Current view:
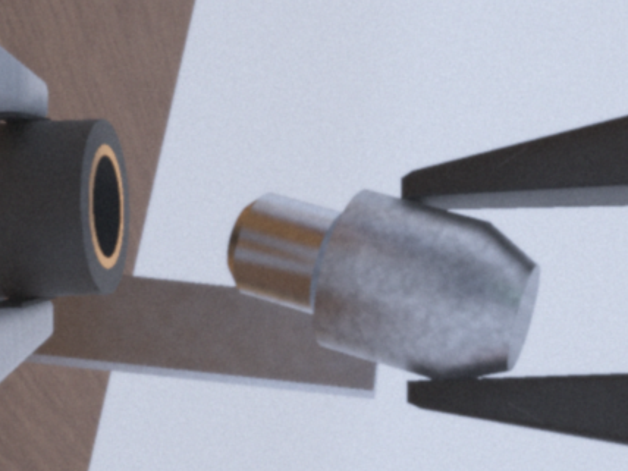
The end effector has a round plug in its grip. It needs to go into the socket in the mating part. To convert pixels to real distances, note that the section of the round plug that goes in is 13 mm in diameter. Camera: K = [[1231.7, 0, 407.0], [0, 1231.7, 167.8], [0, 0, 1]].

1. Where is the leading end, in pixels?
(243, 238)

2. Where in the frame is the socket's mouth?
(106, 206)

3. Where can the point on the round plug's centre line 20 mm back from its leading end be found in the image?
(392, 280)

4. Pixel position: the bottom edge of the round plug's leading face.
(234, 273)

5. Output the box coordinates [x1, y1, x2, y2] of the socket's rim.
[92, 154, 120, 258]

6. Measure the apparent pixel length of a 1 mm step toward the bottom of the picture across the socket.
7.8

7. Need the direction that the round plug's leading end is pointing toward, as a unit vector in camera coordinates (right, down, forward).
[-0.94, -0.24, 0.26]

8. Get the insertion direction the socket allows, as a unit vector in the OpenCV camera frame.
[-1.00, 0.04, 0.03]

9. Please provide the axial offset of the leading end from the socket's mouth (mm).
18.1

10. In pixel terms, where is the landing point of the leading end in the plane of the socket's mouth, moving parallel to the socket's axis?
(100, 243)

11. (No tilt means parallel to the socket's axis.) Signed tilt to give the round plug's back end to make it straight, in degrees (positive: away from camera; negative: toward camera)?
+13°

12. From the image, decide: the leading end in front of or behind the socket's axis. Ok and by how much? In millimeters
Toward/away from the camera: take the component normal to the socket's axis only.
3.6 mm in front
